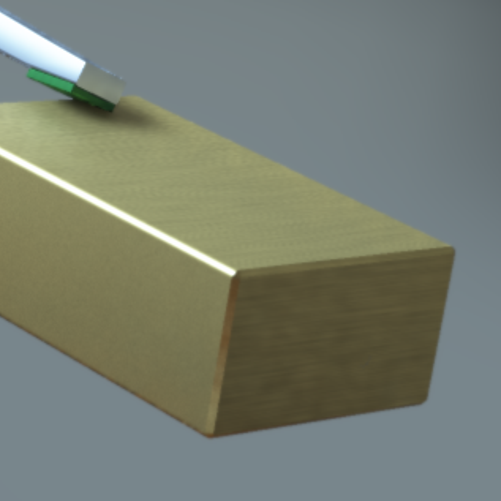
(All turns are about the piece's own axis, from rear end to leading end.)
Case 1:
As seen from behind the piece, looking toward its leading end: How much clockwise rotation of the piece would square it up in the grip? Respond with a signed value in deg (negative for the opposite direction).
-23
